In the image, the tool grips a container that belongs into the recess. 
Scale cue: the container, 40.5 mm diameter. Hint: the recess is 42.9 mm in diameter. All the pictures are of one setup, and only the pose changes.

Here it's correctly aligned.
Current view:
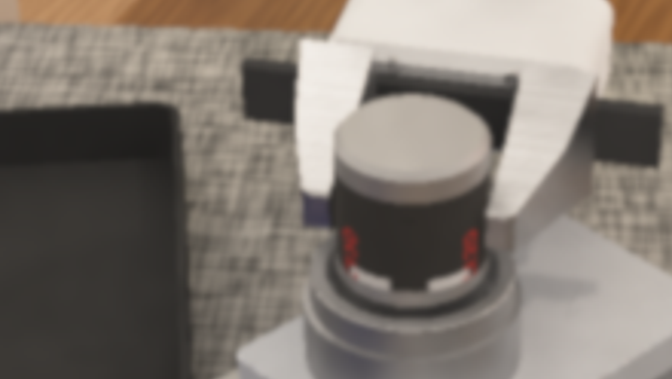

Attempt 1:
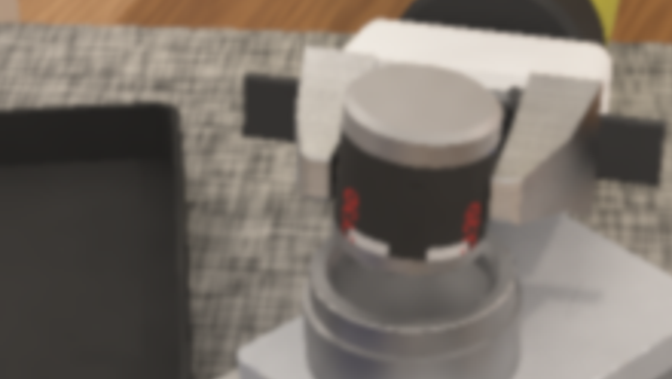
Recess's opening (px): [412, 267]
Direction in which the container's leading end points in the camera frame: [-0.14, 0.81, 0.57]
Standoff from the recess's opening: 10.8 mm

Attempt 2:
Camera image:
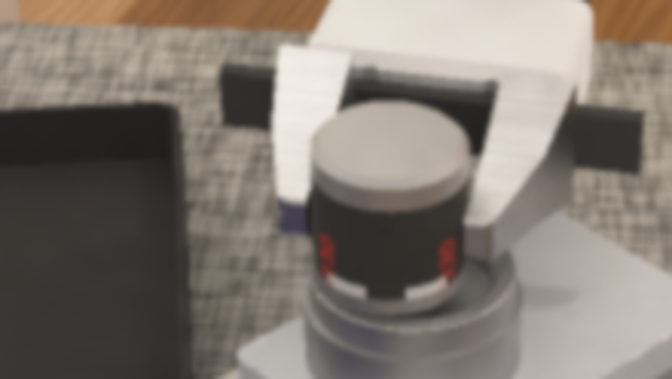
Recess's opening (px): [412, 267]
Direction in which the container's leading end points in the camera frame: [-0.05, 0.78, 0.62]
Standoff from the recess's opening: 0.4 mm

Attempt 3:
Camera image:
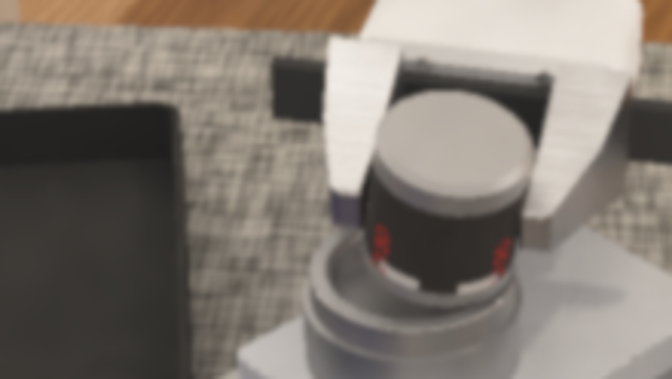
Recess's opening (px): [412, 267]
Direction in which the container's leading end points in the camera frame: [-0.15, 0.68, 0.71]
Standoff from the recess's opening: 3.4 mm

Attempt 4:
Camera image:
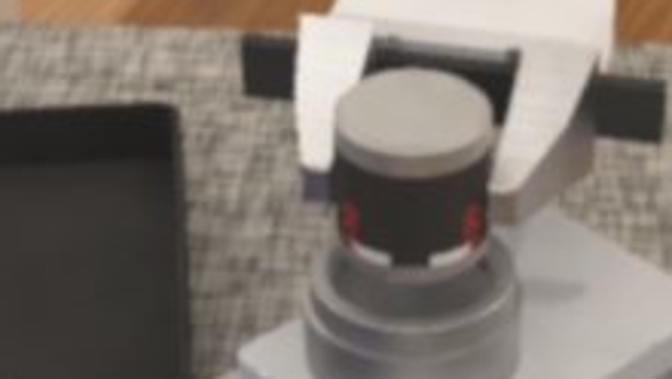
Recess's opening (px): [412, 267]
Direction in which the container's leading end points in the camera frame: [-0.04, 0.79, 0.62]
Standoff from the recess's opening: 7.9 mm

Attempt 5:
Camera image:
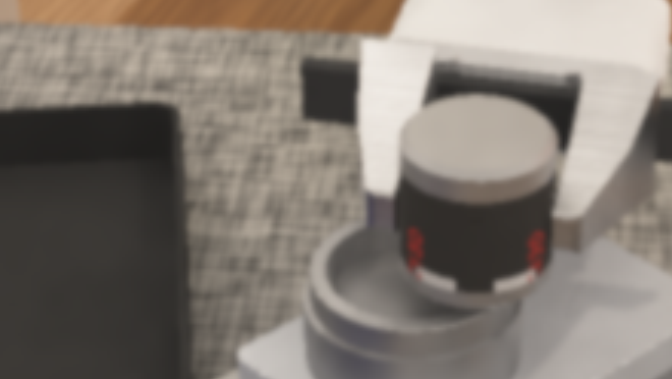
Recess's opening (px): [412, 267]
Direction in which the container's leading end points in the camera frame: [-0.04, 0.79, 0.61]
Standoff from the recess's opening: 2.4 mm

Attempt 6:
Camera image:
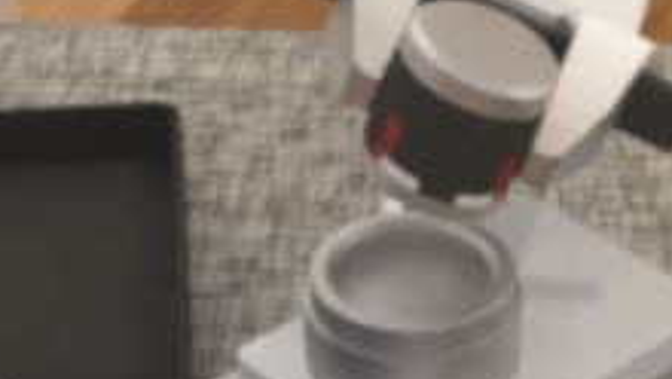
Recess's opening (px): [412, 267]
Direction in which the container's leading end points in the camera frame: [-0.39, 0.73, 0.57]
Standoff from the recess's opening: 29.3 mm

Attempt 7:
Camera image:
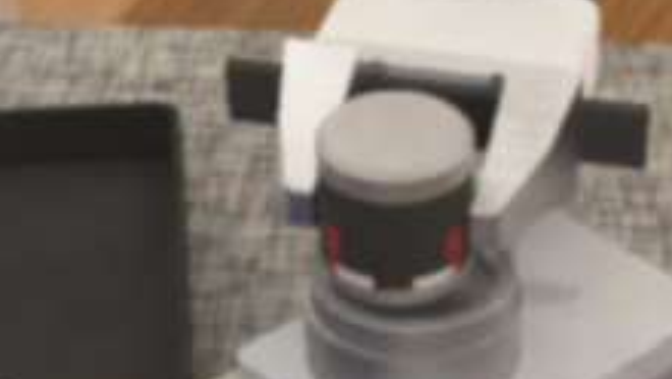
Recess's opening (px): [412, 267]
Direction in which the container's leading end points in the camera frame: [-0.03, 0.77, 0.64]
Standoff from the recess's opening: 2.5 mm
